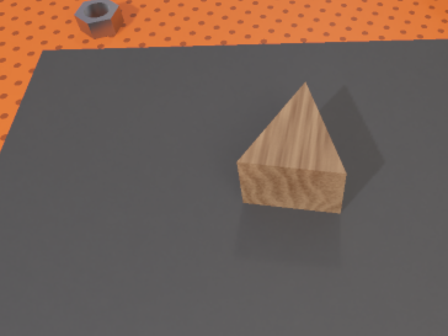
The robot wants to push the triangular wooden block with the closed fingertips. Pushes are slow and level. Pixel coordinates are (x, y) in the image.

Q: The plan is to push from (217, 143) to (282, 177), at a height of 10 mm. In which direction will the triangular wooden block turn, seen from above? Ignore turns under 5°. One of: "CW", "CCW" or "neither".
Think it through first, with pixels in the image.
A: In the image, it goes mostly right.
The center of mass is at (296, 158). Projected to the push's height, it's at (296, 167).
The push's line passes below the center of mass.
Pushing right, below the center of mass, turns it counterclockwise.
Answer: CCW
